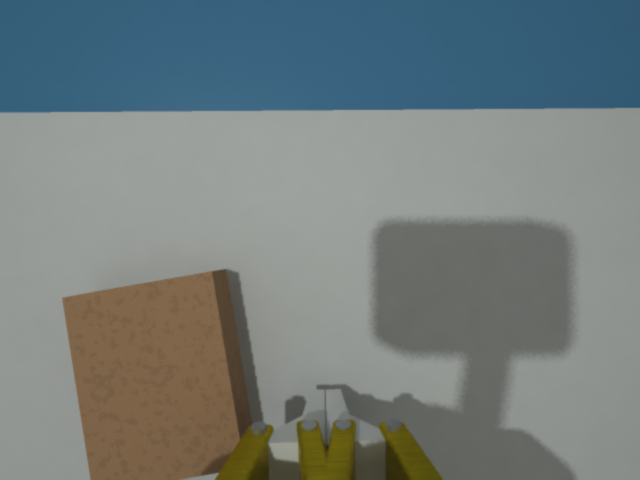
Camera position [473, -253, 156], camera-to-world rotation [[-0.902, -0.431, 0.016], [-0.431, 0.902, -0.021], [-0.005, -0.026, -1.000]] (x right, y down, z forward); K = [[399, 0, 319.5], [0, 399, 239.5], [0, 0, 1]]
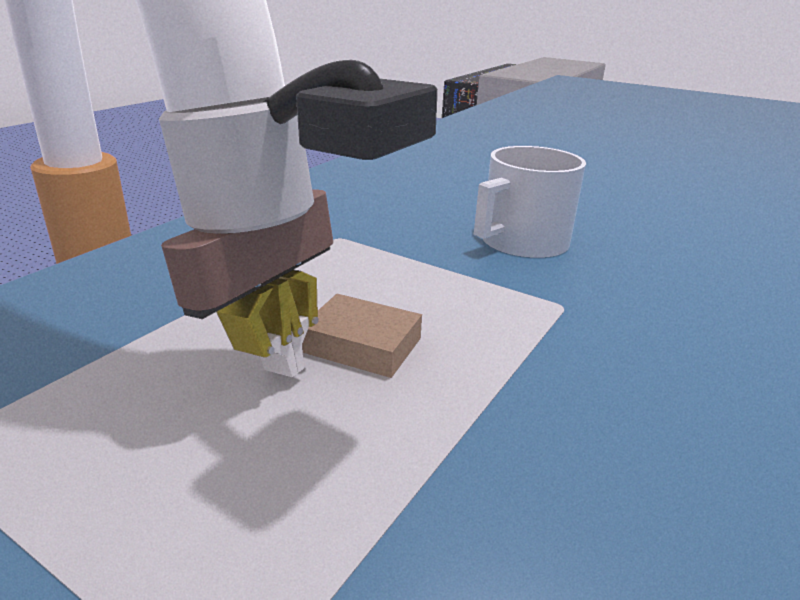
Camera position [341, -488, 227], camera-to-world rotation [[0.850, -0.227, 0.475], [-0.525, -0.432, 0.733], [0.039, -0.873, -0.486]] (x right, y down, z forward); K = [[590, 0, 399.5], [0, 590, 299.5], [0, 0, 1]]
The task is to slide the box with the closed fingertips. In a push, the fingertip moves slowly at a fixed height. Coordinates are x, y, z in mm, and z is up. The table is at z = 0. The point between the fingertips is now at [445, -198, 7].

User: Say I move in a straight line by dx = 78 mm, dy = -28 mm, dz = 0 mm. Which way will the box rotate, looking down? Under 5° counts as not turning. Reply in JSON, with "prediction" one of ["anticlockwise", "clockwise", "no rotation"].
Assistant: {"prediction": "anticlockwise"}
